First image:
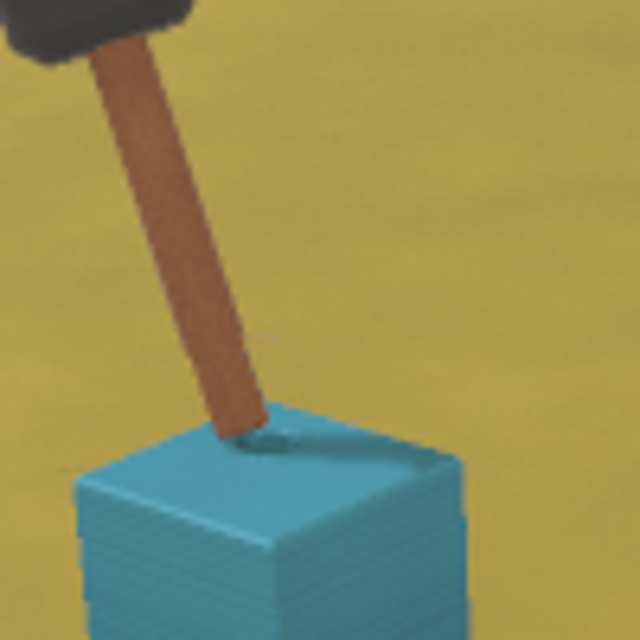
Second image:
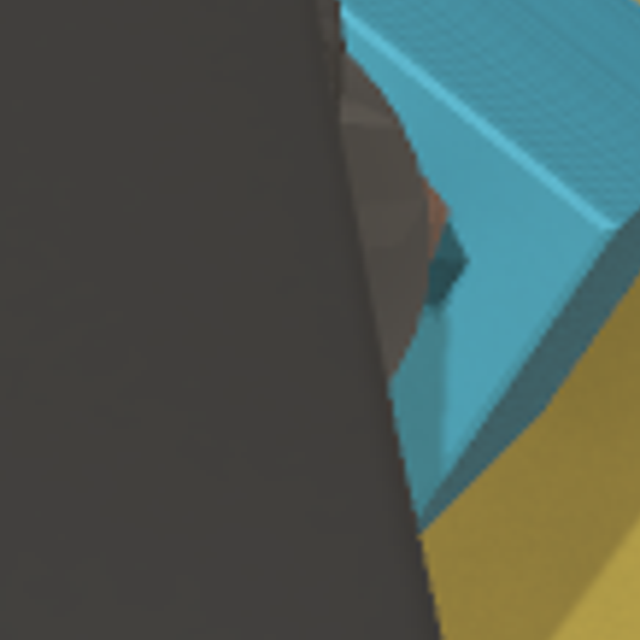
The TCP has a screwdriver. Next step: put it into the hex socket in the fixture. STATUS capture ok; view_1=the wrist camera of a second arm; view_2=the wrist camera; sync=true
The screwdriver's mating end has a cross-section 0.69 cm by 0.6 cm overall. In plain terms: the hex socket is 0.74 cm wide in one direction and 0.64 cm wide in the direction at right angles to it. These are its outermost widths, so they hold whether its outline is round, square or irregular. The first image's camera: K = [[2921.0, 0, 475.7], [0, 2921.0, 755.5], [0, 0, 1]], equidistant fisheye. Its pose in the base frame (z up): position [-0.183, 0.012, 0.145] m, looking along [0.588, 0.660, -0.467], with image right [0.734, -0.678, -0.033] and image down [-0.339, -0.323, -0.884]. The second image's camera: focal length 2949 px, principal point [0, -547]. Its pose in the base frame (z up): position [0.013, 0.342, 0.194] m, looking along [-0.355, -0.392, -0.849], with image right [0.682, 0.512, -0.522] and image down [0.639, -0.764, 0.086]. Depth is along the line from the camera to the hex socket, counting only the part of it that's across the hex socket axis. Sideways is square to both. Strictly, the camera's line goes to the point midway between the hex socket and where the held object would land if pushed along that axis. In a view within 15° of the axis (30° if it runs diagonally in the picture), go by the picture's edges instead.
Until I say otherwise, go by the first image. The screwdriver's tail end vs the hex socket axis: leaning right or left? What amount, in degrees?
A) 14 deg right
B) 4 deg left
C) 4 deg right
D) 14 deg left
D

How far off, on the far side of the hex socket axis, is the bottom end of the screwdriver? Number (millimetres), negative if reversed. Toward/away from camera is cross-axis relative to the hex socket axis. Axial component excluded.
0

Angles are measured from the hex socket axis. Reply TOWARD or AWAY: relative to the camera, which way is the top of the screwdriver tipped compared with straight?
AWAY

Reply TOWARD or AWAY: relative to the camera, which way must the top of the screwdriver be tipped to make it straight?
TOWARD

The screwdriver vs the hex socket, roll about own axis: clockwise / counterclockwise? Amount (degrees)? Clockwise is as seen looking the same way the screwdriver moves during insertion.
Counterclockwise, 17 deg

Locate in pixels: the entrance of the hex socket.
[270, 441]

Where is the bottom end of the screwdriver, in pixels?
[244, 431]

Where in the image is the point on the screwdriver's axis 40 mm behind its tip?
[128, 81]

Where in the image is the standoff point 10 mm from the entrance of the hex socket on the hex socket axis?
[264, 355]

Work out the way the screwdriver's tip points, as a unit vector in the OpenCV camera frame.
[0.30, 0.93, 0.21]

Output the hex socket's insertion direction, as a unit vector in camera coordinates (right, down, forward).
[0.03, 0.88, 0.47]

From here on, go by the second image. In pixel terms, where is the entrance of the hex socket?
[408, 254]

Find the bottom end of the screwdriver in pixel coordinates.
[396, 216]

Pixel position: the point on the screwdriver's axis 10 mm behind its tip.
[363, 219]

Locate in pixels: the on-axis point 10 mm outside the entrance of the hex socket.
[339, 308]

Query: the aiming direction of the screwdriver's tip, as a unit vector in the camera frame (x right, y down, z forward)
[0.32, 0.22, 0.92]

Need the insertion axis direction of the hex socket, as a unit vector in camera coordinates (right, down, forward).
[0.52, -0.09, 0.85]

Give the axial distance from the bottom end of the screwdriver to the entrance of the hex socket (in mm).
1 mm

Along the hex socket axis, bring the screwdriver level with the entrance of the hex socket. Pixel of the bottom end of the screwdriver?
[404, 211]

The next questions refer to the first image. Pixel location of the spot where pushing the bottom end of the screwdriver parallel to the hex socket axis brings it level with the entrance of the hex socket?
[245, 442]

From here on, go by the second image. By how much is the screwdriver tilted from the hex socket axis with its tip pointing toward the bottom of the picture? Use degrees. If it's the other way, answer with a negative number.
+6
